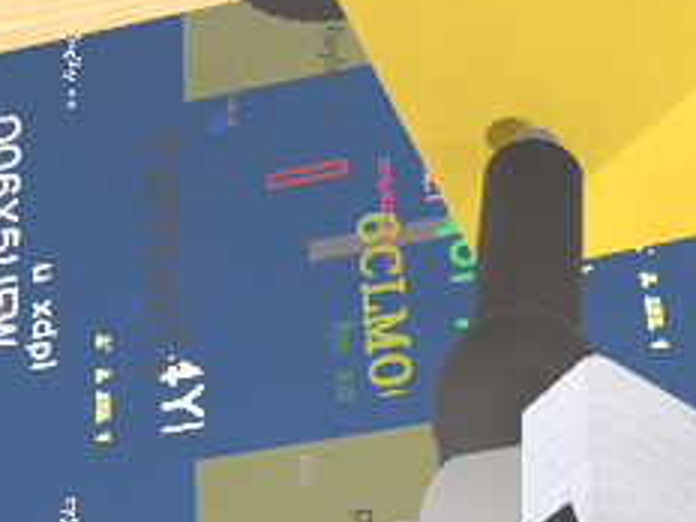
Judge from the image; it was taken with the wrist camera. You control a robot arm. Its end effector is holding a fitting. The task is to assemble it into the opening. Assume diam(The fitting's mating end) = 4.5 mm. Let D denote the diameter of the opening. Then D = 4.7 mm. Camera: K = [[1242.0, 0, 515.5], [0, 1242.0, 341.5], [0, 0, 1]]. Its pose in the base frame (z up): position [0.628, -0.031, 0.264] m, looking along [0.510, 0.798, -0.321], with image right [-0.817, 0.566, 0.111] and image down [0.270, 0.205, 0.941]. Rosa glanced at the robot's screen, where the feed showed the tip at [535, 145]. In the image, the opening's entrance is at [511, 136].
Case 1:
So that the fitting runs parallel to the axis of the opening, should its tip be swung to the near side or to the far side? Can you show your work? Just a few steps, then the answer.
If it were straight, the fitting would be seen about 46° from end-on
It's seen about 35° from end-on
Its rear end leans 46 - 35 = 11° to the near side, so its tip points to the far side
Final answer: near side
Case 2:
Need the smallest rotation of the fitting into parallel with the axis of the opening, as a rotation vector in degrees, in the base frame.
[-11, 3, 0]
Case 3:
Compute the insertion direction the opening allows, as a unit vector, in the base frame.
[0.10, 0.28, -0.96]
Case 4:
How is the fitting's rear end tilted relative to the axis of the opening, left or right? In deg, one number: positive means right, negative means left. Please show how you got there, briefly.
Tip at [535, 145]
30 mm back along its center line: [522, 375]
If it were straight, that would be at [549, 421]
The difference has a component of 24.8 px left
At about 12.98 px/mm, that's 24.8 / 12.98 = 1.9 mm
Its rear end leans asin(1.9 / 30) = 4° that way, so its tip points right
Final answer: -4
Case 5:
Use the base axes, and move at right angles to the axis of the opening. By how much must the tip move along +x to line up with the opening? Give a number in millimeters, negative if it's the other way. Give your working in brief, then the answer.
Move right ≈ -2.2 mm, along [-0.83, 0.55, 0.08]
Move to the far side ≈ 0.4 mm, along [0.54, 0.79, 0.28]
x: -2.2 × -0.83 + 0.4 × 0.54 = 2.0 mm
Final answer: 2.0
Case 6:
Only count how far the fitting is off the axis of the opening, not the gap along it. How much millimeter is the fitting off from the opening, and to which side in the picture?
2.2 mm to the right
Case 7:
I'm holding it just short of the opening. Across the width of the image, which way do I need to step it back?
To the left.
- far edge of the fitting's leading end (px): [535, 165]
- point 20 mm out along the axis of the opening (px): [517, 307]
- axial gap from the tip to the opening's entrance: 1.7 mm
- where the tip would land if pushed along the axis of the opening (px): [534, 132]
